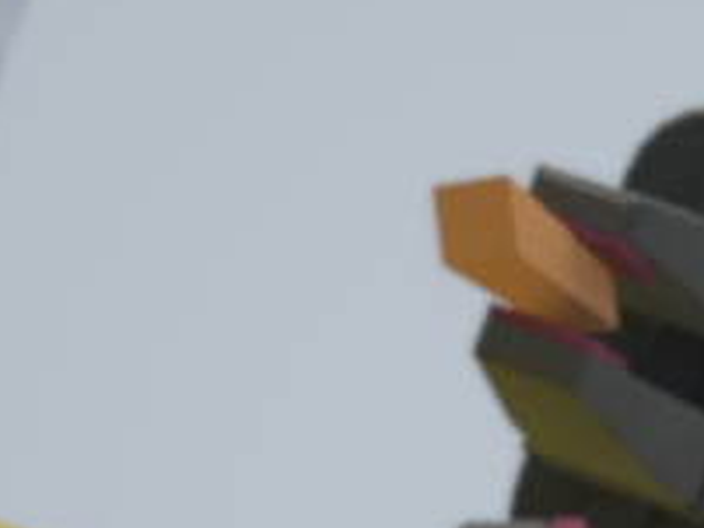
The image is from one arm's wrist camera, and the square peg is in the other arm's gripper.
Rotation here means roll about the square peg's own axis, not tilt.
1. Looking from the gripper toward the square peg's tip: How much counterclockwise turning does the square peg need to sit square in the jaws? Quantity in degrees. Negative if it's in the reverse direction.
+27.5
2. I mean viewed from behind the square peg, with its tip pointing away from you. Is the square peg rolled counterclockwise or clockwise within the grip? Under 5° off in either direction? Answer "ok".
clockwise
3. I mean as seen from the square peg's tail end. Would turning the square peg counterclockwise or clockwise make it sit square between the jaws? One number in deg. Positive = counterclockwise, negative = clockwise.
+27.5
